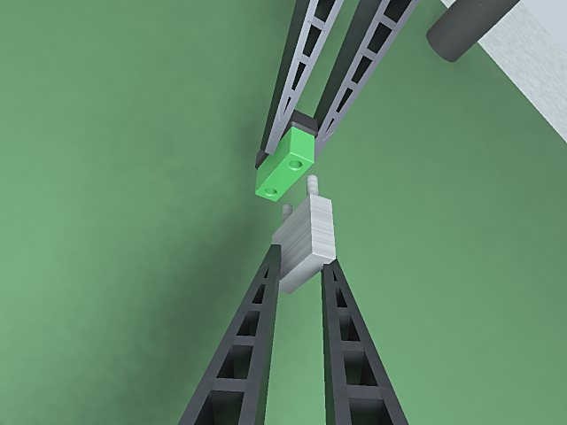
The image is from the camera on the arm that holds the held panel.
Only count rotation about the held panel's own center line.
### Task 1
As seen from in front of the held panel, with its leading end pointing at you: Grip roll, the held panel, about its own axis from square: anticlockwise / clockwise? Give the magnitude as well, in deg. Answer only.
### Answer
anticlockwise, 27.6°

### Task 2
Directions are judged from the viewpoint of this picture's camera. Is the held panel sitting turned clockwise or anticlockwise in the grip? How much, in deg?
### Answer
clockwise, 27.6°

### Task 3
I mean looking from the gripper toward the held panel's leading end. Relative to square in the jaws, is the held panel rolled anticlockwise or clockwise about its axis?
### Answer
clockwise
